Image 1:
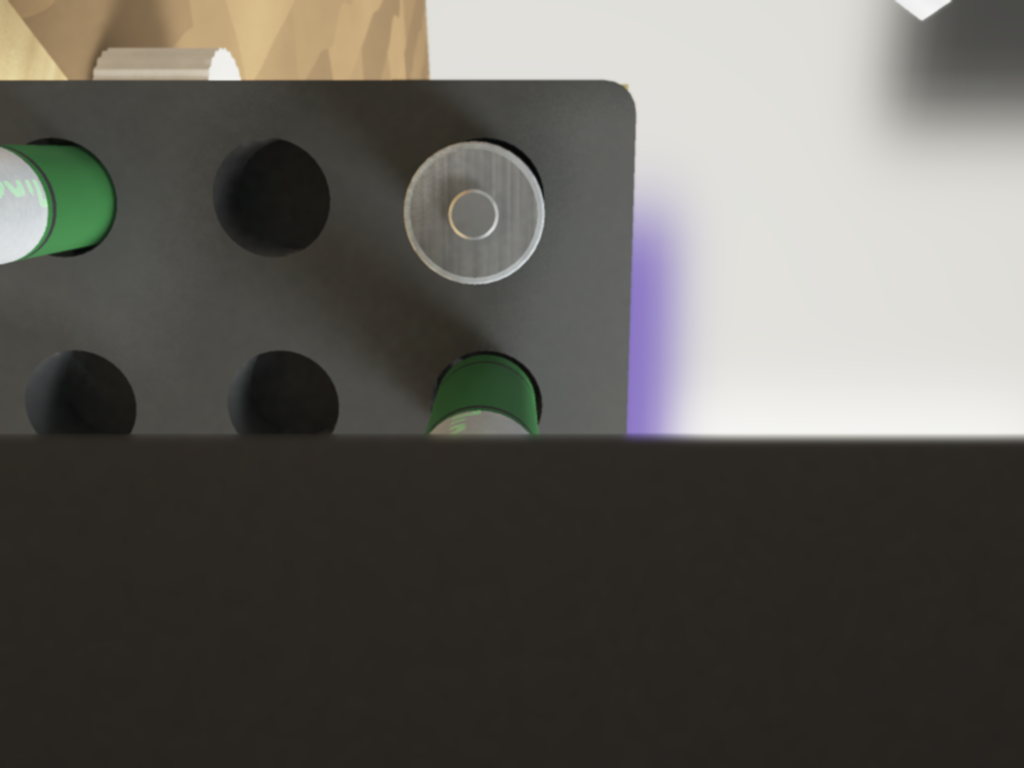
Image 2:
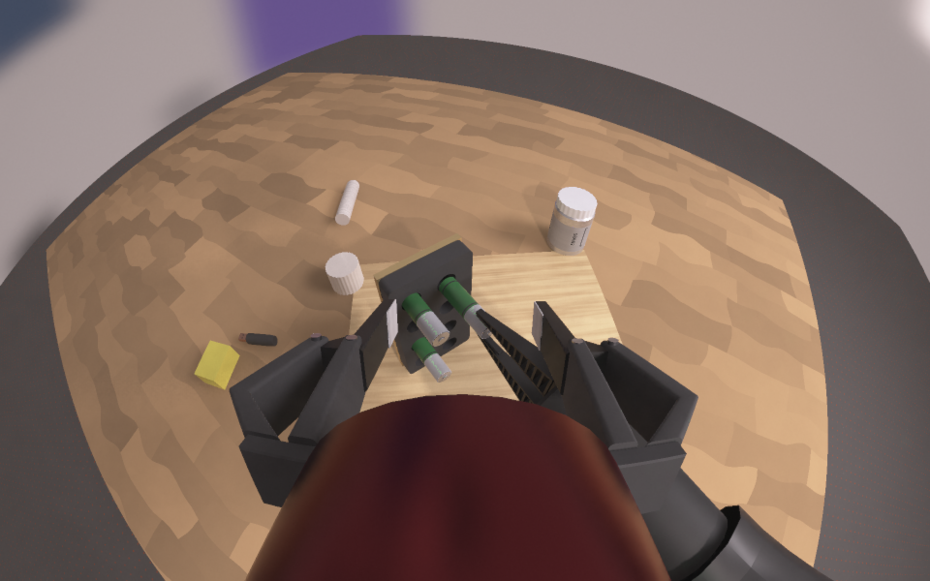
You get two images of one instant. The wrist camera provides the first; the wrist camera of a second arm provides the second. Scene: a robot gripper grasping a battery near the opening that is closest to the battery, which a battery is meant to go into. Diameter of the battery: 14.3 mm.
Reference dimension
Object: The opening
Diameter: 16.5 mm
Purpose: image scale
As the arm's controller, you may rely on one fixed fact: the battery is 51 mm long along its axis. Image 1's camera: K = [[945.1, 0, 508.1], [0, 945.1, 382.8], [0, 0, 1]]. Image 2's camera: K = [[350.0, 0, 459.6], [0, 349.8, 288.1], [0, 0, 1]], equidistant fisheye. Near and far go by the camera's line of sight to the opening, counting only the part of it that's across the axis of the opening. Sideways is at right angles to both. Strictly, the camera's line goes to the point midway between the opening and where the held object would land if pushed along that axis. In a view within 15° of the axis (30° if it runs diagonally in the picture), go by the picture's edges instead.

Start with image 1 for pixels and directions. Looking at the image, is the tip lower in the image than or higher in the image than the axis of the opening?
Higher
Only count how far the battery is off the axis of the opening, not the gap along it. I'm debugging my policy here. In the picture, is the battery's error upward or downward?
Upward
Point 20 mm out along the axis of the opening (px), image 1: (481, 446)
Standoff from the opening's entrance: 1.2 mm
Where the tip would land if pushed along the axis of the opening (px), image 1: (486, 400)
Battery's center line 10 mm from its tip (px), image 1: (484, 421)
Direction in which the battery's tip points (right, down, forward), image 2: [-0.58, -0.63, 0.51]
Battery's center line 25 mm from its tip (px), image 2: (467, 306)
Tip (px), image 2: (446, 284)
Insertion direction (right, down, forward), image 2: [-0.58, -0.63, 0.51]
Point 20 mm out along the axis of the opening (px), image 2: (462, 300)
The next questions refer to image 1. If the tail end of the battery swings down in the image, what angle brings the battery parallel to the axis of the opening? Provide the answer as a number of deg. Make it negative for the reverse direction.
0.0
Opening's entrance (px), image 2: (446, 282)
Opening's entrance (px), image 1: (486, 405)
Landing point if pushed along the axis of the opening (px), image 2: (445, 283)
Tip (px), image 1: (485, 402)
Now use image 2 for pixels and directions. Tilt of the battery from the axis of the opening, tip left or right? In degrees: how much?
Left, 0.2 degrees
